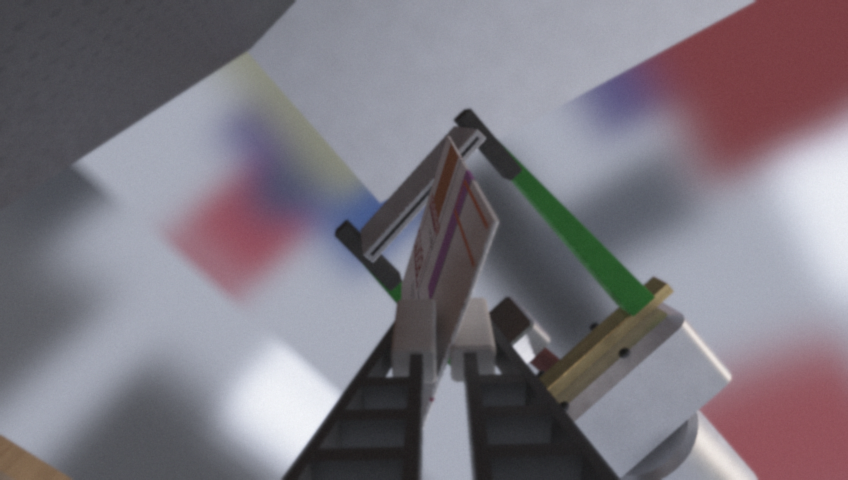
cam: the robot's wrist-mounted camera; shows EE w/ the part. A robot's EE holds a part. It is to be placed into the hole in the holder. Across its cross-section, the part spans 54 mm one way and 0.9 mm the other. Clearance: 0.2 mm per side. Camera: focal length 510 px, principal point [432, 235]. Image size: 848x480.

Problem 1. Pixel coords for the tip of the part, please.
[424, 213]
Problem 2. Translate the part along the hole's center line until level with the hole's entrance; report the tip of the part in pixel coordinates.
[423, 211]
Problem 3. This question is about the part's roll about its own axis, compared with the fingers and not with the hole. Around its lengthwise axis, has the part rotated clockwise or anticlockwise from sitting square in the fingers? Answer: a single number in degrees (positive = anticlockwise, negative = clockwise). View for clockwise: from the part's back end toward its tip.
-18.7
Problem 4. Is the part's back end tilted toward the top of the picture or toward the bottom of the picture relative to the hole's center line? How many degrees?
6.2 degrees down
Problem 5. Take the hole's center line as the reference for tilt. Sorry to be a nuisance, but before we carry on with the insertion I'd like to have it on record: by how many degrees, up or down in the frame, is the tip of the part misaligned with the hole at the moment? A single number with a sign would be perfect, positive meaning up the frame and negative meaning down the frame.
+6.2°
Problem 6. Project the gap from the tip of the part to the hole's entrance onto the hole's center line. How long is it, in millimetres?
Hard to tell when looking along the axis: roughly 1 to 19 mm. A look from the side would settle it.
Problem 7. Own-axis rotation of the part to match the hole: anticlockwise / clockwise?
clockwise
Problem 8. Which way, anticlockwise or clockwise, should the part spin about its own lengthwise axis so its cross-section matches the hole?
clockwise
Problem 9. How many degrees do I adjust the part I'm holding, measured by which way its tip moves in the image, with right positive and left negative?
-5.9°
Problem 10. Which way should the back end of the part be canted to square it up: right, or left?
It should be canted right.
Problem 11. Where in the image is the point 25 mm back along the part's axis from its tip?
[428, 239]
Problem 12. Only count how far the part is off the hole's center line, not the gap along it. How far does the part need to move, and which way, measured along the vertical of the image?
5.0 mm toward the top
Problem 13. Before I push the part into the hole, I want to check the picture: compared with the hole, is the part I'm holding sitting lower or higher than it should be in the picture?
lower
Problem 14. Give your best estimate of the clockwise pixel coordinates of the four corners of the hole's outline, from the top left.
[475, 138], [477, 140], [374, 254], [371, 252]
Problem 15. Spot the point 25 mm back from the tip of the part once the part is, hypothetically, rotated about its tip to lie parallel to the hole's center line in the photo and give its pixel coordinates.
[437, 230]
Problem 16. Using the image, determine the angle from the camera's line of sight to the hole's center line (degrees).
12.7
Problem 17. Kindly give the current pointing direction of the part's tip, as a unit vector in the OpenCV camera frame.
[-0.06, -0.34, 0.94]
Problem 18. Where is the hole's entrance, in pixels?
[424, 197]
